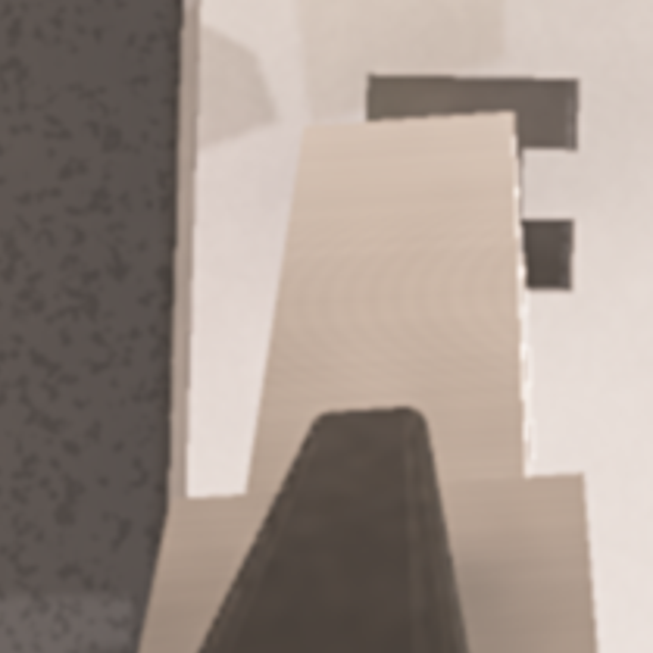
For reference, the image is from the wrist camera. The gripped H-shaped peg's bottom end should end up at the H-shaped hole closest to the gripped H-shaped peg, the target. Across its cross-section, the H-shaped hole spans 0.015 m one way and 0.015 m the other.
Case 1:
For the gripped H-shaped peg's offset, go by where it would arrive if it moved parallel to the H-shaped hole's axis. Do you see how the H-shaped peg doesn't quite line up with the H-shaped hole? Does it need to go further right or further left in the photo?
It needs to go further right.

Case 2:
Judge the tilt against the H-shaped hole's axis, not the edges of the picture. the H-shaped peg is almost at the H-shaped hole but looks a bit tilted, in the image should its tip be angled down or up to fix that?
its tip should be angled down.

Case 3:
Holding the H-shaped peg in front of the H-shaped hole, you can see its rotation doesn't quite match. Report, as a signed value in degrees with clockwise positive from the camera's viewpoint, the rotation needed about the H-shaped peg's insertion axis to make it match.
+7 degrees

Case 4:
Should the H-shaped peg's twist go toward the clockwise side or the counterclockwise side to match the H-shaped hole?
clockwise

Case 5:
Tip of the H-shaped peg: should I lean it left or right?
Left.

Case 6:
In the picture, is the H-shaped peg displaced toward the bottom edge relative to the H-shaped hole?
Yes

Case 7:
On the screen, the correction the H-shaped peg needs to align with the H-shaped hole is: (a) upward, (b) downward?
(a) upward

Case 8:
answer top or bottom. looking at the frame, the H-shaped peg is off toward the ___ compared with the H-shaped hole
bottom
